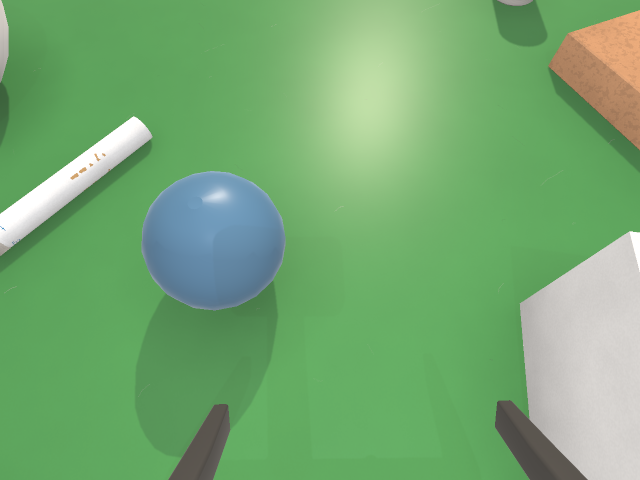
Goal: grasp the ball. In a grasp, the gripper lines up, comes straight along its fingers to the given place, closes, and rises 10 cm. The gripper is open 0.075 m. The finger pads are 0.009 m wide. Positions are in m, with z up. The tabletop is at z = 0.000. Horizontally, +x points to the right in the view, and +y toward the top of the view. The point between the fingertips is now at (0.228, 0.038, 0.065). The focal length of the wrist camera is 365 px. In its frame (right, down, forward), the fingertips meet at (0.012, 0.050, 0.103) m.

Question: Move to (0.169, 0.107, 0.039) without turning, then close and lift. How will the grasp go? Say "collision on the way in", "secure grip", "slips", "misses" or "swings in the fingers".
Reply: secure grip

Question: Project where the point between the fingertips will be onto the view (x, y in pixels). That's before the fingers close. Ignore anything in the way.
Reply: (212, 242)

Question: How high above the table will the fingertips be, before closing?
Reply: 0.039 m
